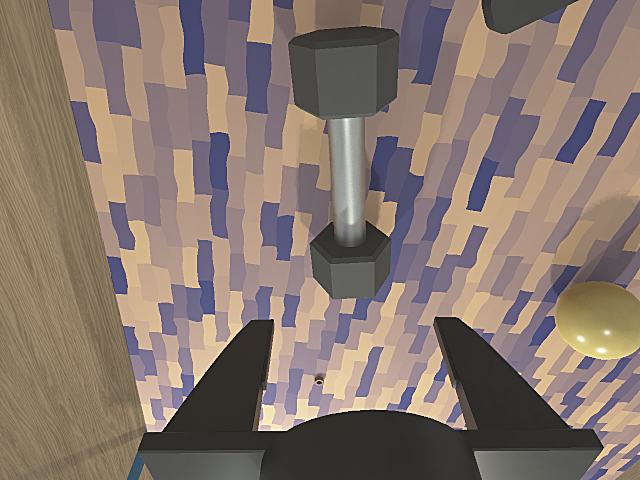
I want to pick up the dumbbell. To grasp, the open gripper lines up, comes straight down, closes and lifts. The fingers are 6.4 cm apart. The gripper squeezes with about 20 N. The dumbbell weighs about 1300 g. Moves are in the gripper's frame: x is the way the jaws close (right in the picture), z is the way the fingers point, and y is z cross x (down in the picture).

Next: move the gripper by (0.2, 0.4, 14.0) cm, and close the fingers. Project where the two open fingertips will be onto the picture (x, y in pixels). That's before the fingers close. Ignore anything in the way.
(297, 177) and (388, 176)

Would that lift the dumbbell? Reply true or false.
true

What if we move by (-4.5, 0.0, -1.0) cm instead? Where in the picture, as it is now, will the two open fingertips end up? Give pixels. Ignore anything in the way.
(156, 342) and (322, 340)
